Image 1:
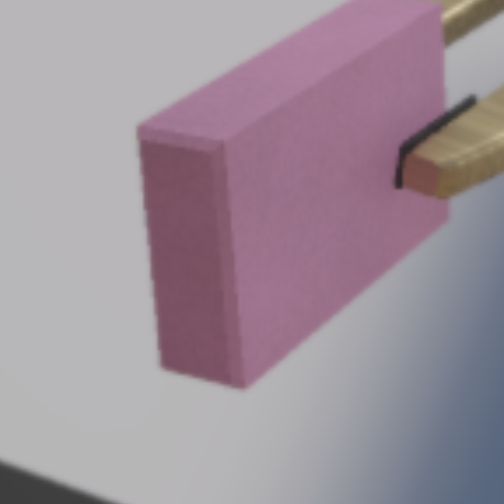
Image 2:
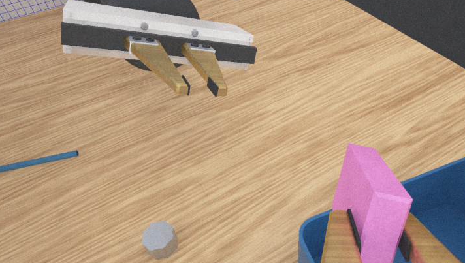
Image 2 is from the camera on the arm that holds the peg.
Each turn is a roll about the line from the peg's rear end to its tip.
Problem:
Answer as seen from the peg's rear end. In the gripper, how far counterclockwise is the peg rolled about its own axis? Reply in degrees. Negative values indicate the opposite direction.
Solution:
-12
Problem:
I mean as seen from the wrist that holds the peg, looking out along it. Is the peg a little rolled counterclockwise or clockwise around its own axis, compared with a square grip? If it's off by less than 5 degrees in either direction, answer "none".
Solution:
Clockwise
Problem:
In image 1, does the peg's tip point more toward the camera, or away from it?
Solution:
Toward
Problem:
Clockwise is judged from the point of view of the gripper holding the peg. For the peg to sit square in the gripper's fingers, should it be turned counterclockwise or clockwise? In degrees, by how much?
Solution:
12 degrees counterclockwise
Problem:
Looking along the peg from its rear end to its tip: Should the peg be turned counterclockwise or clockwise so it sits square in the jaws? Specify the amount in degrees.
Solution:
12 degrees counterclockwise
